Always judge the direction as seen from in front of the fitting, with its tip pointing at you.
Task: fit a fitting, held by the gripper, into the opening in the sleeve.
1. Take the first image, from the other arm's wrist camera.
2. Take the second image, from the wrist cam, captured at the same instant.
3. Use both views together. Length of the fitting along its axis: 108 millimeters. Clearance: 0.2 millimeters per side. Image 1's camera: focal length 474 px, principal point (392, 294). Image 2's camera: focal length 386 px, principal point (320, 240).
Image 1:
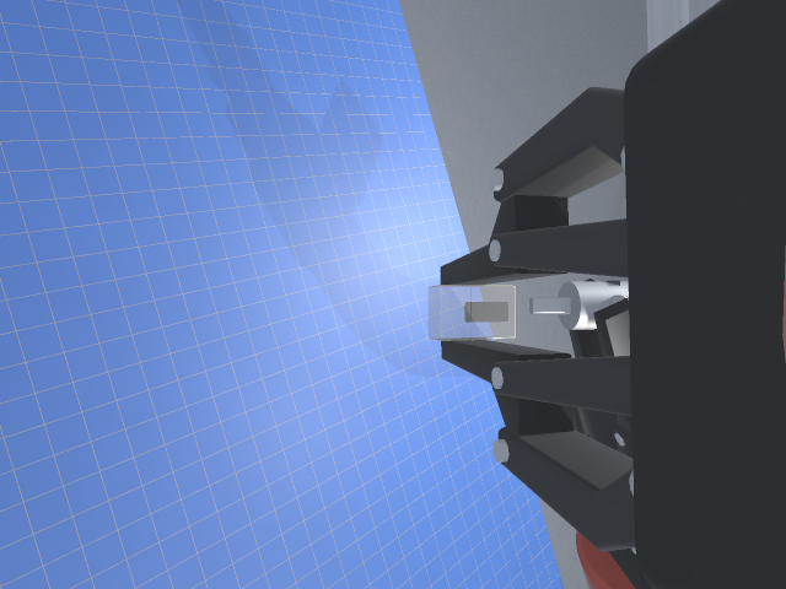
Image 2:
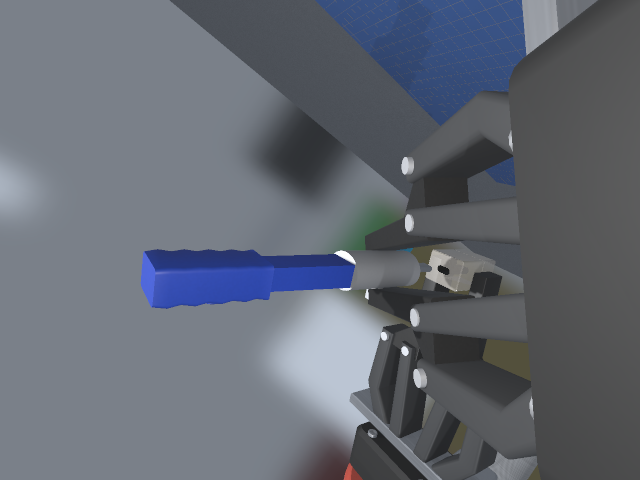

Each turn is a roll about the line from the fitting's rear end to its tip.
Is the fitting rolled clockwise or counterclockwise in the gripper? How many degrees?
counterclockwise, 22.6°
